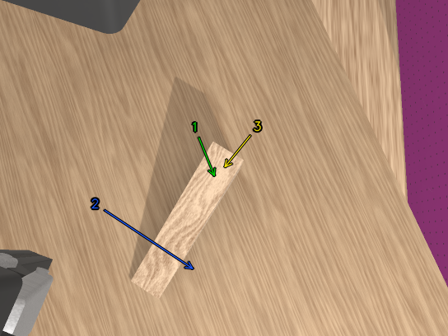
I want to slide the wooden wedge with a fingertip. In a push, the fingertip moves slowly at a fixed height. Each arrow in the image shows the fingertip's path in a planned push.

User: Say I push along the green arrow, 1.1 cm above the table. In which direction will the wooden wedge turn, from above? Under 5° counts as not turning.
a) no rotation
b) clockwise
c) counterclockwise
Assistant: b
